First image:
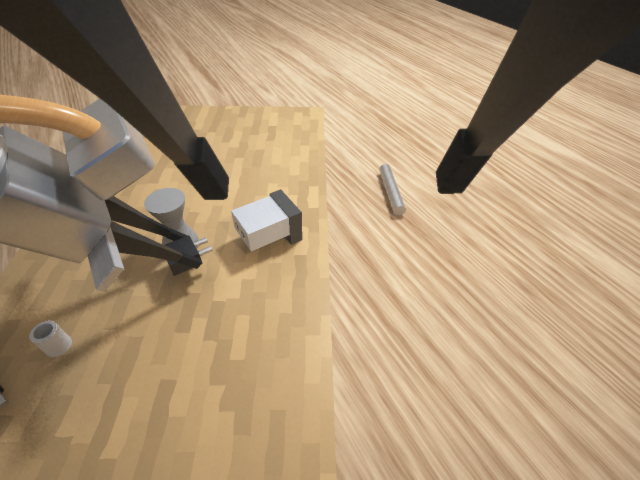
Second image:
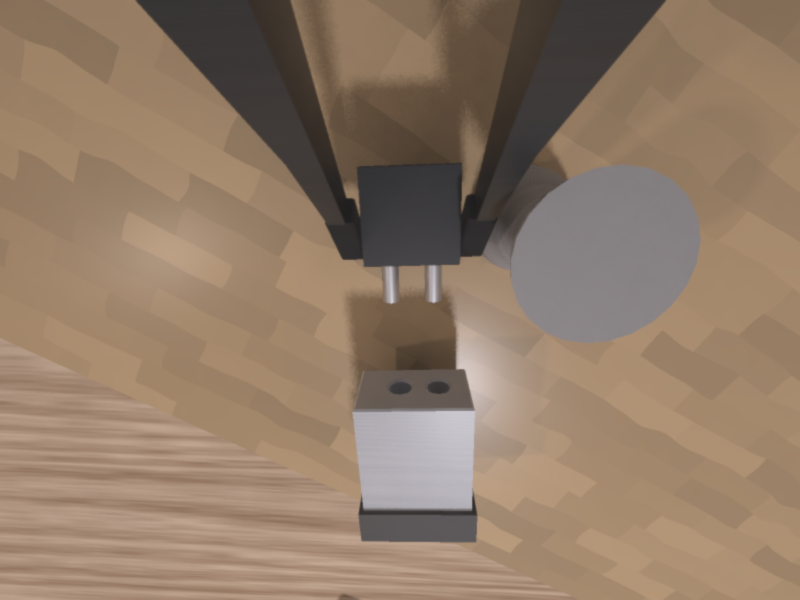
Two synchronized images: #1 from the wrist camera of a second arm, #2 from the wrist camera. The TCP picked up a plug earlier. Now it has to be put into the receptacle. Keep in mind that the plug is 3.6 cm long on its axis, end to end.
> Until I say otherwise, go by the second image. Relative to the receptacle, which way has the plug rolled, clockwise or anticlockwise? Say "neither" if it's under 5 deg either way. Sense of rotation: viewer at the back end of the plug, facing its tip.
neither
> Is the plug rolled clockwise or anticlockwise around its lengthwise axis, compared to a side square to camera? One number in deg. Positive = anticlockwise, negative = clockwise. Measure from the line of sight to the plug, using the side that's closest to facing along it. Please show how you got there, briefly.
Across its tip, its midline runs from (383, 300) to (441, 299)
Square to the camera, that would run from (383, 300) to (441, 299)
So it's rolled about 0°
Answer: 0
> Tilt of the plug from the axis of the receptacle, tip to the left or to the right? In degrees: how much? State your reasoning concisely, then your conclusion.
Tip at (412, 299)
30 mm back along its center line: (409, 191)
If it were straight, that would be at (408, 191)
The difference has a component of 1.7 px to the right
At about 3.87 px/mm, that's 1.7 / 3.87 = 0.4 mm
Its back end leans asin(0.4 / 30) = 1° that way, so its tip points to the left
Answer: 1 deg left
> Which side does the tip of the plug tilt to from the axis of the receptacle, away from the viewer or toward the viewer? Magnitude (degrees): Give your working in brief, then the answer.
If it were straight, the plug would be seen about 69° from end-on
It's seen about 70° from end-on
Its back end leans 70 - 69 = 1° away from the viewer, so its tip points toward the viewer
Answer: 1 deg toward
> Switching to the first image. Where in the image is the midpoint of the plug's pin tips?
(209, 244)
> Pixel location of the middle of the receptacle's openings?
(239, 230)
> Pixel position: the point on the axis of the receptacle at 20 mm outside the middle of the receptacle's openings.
(218, 239)
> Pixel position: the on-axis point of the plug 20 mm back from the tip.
(186, 253)
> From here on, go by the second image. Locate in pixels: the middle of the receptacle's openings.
(419, 386)
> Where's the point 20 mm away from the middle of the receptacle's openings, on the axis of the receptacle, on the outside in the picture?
(417, 328)
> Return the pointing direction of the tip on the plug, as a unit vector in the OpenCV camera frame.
[0.03, 0.94, 0.34]
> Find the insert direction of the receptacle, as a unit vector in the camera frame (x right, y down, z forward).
[0.05, 0.94, 0.35]
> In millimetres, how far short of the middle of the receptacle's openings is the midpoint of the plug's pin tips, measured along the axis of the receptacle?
29.1 mm
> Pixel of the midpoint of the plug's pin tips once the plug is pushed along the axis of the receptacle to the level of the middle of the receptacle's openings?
(415, 386)
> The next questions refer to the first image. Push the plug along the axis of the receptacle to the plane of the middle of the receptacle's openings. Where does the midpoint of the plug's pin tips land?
(240, 231)
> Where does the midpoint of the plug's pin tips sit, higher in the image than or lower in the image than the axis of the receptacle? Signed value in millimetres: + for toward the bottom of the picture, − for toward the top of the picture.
0.8
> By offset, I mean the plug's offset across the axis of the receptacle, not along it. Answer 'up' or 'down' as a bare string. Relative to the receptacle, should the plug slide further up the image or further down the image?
up
